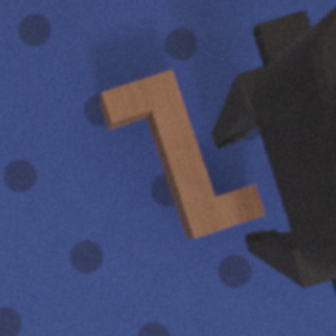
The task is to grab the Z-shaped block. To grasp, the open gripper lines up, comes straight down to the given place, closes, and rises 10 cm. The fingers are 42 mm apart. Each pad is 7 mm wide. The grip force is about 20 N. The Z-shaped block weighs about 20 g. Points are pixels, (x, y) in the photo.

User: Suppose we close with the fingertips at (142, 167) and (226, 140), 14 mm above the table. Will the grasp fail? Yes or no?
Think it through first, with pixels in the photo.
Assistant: Way in: clear.
The fingers overlap it by 5 mm from their tips.
Width at the pads: 14 mm
Once gripped, the pads press on it head-on.
Weight: about 20 g
Center of mass: (179, 156), 0 mm horizontally from the middle of where it's gripped
The pads can hold that.
Answer: No
